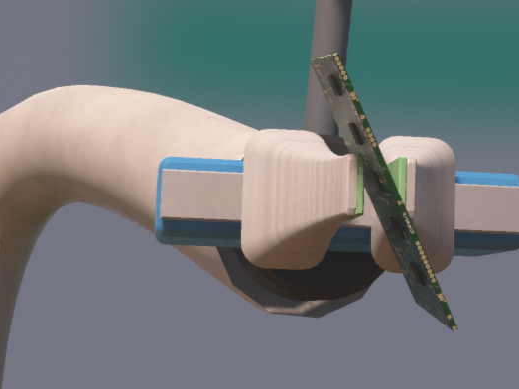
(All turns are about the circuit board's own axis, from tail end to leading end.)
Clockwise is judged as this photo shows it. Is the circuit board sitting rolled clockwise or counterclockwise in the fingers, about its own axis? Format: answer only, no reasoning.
counterclockwise
